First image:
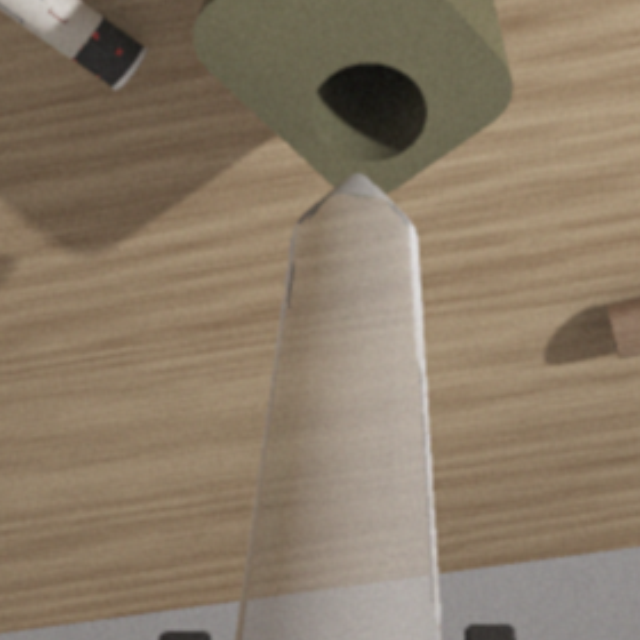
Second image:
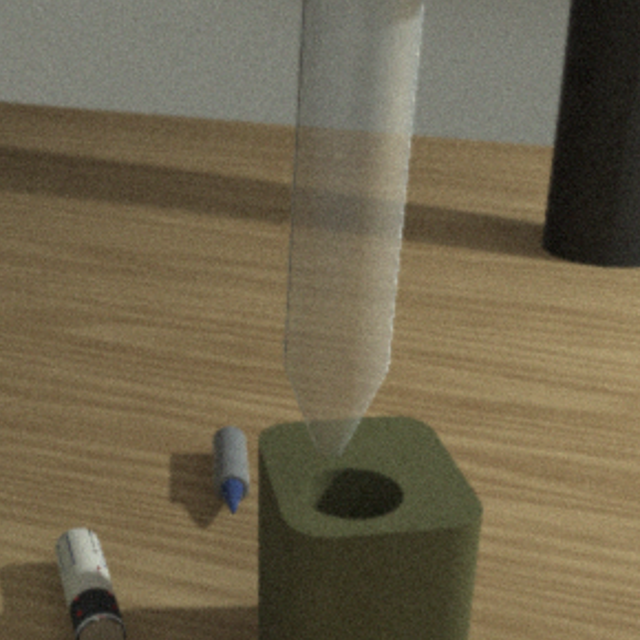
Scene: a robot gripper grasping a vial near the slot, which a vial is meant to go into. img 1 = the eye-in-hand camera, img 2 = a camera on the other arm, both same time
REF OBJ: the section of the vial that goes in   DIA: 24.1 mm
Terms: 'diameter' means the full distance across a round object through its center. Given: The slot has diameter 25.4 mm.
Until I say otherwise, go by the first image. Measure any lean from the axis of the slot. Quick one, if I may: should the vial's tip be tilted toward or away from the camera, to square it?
Toward
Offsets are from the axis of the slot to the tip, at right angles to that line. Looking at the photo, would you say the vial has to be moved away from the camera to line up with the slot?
No
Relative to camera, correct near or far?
Near
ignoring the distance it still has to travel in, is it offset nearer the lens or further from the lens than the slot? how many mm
further from the lens, 8.7 mm
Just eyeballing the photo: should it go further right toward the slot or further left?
It should go further right.
